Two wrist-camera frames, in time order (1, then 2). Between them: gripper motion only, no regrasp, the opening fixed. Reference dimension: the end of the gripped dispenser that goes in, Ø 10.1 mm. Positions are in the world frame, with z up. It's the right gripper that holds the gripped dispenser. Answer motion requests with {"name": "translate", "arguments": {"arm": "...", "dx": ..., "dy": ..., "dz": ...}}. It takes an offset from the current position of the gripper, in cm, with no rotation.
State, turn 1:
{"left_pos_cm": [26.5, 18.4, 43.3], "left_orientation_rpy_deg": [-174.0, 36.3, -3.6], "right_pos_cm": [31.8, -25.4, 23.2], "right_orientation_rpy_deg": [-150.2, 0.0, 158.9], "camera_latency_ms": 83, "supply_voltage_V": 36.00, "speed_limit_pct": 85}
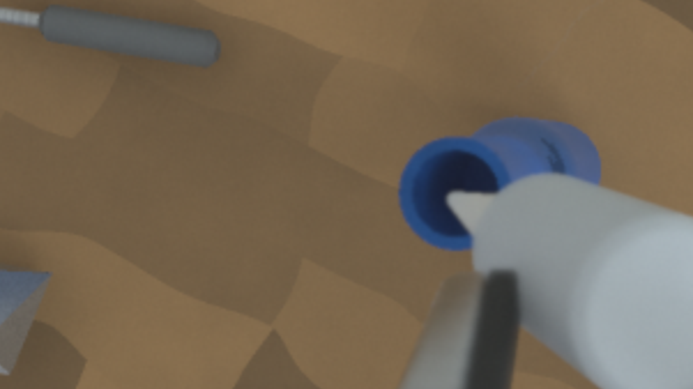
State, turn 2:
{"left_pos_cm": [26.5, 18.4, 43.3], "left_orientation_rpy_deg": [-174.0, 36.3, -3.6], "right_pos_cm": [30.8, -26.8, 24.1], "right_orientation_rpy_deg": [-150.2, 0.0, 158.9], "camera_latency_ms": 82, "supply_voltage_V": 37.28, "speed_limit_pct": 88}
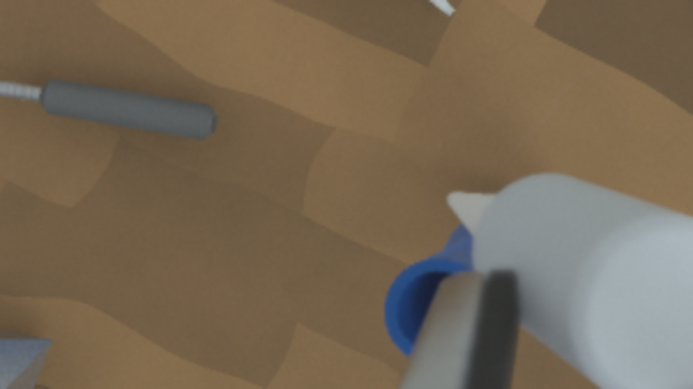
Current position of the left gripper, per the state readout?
[26.5, 18.4, 43.3]

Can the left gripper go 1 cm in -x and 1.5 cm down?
{"name": "translate", "arguments": {"arm": "left", "dx": -1.0, "dy": 0.0, "dz": -1.5}}
